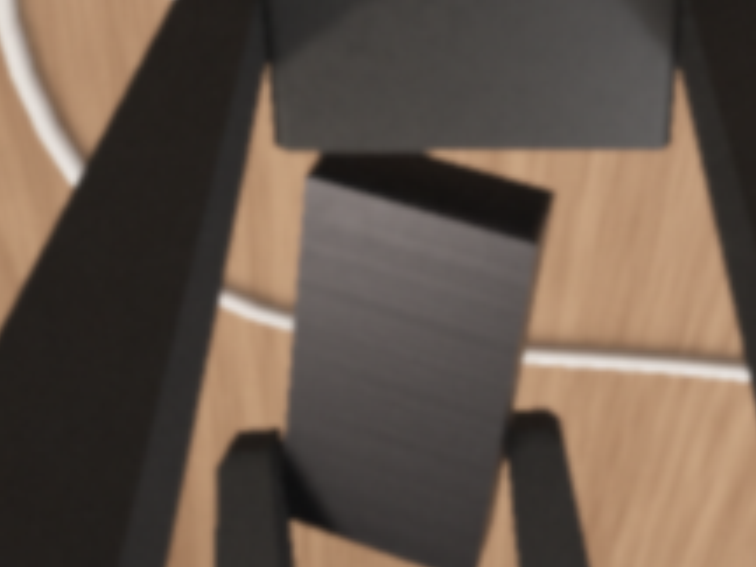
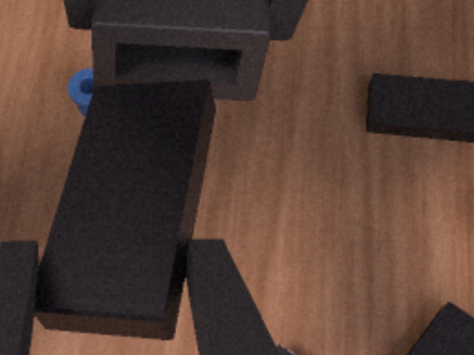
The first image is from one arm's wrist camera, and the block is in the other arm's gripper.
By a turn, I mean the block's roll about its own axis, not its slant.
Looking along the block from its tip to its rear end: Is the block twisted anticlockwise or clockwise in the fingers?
Clockwise

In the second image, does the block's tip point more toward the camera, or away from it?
Away

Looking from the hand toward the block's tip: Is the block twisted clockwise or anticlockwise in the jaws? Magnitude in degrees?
Anticlockwise, 16°

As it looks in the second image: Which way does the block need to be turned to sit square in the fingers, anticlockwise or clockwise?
Clockwise

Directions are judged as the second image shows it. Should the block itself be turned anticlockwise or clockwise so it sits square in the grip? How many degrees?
Clockwise, 16°
